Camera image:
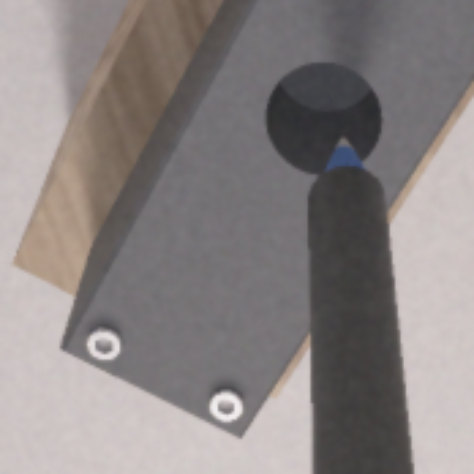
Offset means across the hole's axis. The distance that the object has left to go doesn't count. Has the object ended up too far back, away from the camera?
Yes

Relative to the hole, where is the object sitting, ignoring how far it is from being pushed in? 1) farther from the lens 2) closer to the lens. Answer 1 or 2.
1

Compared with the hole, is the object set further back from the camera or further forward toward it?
Further back

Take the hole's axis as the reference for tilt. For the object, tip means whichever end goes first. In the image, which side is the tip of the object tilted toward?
Left

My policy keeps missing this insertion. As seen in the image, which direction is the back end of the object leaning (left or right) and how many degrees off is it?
Right, 2 degrees

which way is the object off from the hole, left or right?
right

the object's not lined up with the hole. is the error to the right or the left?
to the right

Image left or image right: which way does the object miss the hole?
Image right

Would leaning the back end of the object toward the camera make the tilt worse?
No

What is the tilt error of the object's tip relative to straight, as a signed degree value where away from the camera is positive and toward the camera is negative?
-2°
